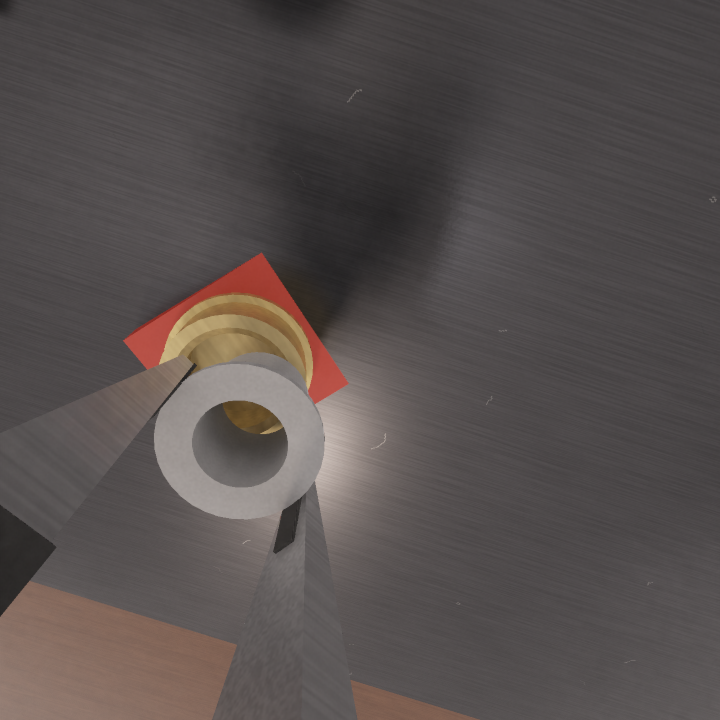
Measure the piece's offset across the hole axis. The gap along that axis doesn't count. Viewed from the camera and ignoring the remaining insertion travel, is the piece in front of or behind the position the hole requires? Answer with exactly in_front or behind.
behind
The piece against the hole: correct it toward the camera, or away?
toward the camera
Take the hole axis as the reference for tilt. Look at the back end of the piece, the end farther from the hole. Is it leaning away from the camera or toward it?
Toward it
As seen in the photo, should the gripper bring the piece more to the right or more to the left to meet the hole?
It should bring it more to the left.
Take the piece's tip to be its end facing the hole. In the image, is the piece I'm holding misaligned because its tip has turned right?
Yes
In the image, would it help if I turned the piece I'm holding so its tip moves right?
No
